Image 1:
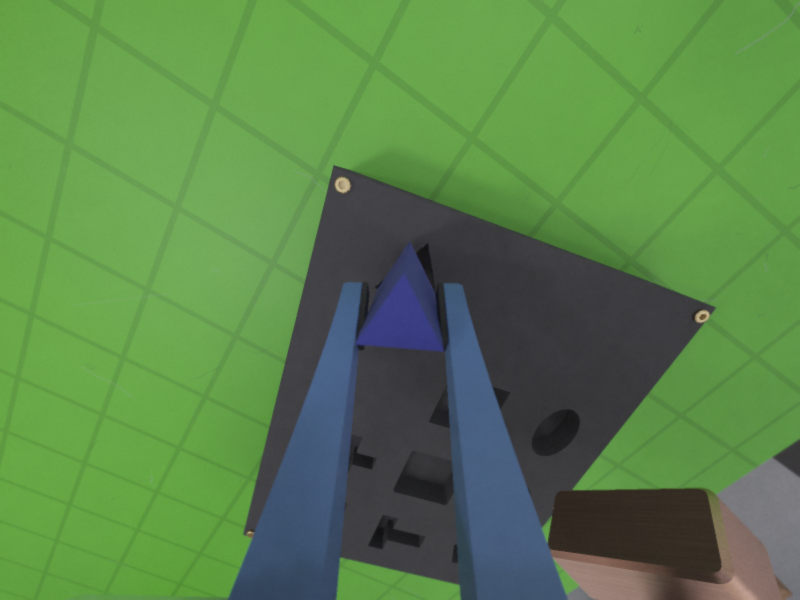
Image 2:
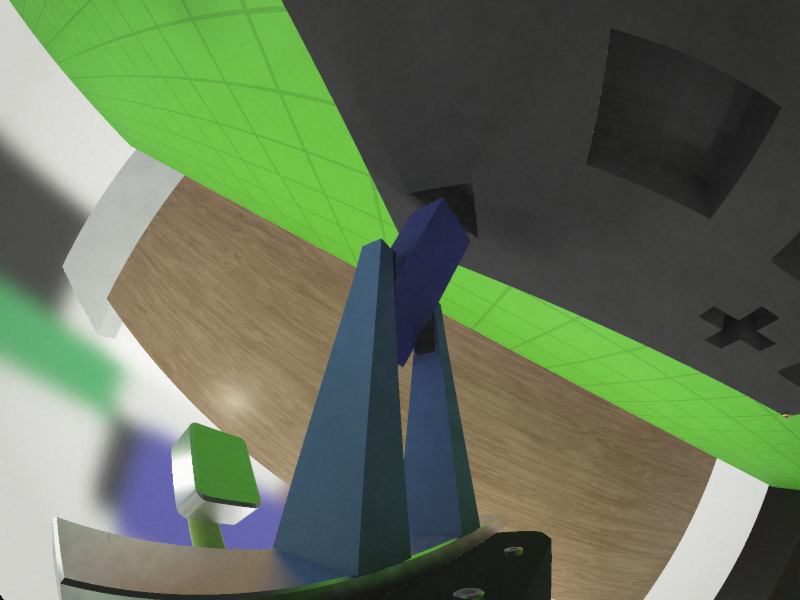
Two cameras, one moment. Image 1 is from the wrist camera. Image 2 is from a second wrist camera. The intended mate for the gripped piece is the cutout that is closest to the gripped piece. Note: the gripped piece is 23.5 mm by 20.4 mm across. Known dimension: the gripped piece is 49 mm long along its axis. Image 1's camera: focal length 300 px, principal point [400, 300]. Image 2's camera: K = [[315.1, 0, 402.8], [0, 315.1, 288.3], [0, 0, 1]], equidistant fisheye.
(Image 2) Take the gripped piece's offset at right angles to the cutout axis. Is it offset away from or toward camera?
Away

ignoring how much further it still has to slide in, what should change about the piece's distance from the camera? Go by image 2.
make it closer
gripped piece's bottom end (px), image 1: [407, 274]
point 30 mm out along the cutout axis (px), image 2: [406, 283]
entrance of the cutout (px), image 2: [451, 206]
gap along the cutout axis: 3.1 mm
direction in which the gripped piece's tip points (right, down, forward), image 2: [0.48, -0.85, 0.20]
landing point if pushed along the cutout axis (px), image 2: [445, 211]
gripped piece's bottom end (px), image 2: [441, 217]
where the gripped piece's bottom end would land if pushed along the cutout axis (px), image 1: [407, 272]
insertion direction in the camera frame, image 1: [0.02, -0.36, 0.93]
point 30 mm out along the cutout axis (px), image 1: [415, 308]

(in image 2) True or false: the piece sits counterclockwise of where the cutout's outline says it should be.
True.

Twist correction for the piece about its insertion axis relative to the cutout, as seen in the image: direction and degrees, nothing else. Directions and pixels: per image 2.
clockwise 15.9°
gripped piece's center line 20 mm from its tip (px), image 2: [413, 267]

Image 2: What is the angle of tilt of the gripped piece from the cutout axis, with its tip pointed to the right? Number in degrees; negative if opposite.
-1.2
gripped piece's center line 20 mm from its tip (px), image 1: [405, 289]
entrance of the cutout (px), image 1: [413, 281]

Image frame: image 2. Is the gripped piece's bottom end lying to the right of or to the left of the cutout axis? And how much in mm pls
1.0 mm left

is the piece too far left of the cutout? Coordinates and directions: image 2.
yes

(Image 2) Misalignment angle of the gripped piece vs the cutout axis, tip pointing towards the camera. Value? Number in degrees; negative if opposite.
2.4

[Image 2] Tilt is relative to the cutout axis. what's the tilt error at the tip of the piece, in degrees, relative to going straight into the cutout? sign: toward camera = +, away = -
+2.4°

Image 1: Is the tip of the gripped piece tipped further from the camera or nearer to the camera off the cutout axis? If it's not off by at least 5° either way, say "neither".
neither
